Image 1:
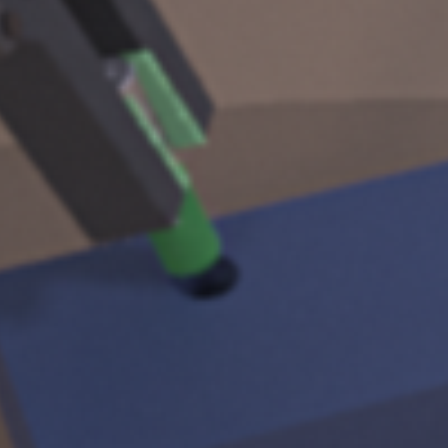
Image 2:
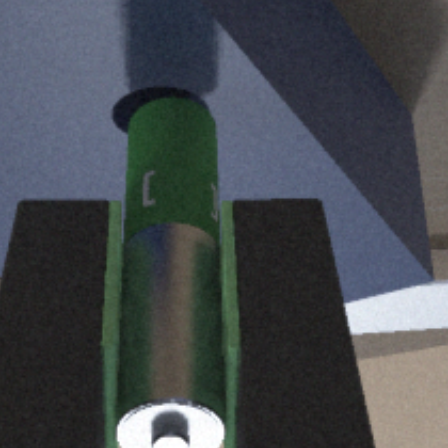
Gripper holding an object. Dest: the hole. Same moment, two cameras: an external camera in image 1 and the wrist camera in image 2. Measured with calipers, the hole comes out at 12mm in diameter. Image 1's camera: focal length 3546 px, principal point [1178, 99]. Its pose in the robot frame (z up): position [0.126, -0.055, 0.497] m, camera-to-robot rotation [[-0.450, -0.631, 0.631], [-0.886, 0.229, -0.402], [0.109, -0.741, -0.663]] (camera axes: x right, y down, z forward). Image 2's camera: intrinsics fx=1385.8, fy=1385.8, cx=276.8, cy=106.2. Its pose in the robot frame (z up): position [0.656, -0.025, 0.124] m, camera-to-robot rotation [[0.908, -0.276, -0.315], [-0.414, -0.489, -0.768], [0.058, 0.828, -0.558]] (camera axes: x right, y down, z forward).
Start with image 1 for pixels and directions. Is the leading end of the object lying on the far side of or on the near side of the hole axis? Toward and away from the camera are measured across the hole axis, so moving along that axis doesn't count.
far side

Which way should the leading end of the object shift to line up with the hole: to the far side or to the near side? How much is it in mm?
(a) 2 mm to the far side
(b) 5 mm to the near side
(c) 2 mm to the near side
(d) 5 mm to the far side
c

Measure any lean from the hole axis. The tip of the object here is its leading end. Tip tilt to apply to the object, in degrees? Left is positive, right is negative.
+15°

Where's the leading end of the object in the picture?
[192, 255]

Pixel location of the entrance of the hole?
[205, 276]

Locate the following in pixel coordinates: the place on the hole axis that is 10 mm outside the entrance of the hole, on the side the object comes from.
[201, 236]

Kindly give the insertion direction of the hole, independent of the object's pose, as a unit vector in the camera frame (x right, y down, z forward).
[-0.11, 0.74, 0.66]

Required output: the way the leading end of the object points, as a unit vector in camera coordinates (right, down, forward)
[0.16, 0.73, 0.67]

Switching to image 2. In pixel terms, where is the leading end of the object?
[172, 129]

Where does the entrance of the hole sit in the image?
[161, 114]

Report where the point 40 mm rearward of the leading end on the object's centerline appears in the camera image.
[170, 401]

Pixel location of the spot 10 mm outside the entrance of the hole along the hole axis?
[161, 185]

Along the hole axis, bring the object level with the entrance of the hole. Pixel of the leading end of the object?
[172, 103]

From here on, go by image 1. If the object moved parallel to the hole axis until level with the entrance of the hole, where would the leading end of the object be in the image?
[193, 269]
